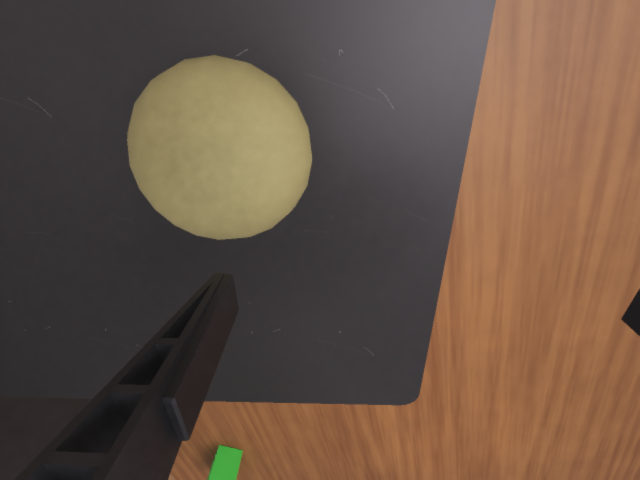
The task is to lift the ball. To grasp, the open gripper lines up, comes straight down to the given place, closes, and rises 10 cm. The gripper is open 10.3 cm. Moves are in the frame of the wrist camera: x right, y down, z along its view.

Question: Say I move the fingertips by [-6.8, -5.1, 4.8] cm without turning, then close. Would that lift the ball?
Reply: Yes

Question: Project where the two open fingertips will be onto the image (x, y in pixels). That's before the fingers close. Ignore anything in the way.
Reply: [104, 153] and [349, 154]

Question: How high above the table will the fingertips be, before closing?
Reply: 3.8 cm

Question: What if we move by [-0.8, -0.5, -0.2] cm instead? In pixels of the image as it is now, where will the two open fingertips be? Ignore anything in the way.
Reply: [204, 274] and [606, 282]

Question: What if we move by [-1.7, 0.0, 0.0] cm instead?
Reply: [175, 292] and [566, 300]

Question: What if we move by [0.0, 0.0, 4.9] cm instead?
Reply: [266, 274] and [516, 278]

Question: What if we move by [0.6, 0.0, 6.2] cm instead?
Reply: [283, 270] and [511, 274]
